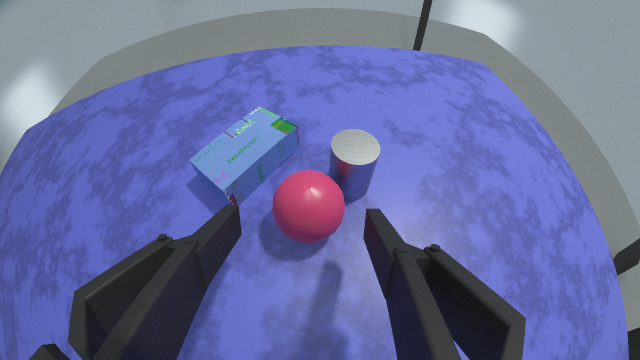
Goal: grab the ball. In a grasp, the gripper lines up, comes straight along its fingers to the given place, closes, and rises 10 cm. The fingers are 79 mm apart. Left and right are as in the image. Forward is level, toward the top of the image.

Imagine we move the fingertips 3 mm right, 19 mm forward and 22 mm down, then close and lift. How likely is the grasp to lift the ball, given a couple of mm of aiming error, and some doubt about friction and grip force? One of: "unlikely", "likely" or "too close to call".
likely

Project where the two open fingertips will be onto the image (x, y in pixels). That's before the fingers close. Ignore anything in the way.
(256, 210) and (361, 212)

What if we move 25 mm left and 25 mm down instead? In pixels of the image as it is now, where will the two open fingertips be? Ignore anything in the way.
(219, 233) and (324, 238)

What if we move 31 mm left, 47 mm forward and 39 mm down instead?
(229, 190) and (315, 193)

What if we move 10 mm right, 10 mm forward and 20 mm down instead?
(262, 220) and (371, 222)

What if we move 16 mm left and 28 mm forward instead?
(225, 184) and (336, 187)

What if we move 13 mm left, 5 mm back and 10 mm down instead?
(224, 231) and (342, 237)

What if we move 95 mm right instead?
(389, 221) and (483, 218)

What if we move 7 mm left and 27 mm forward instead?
(237, 185) and (350, 188)
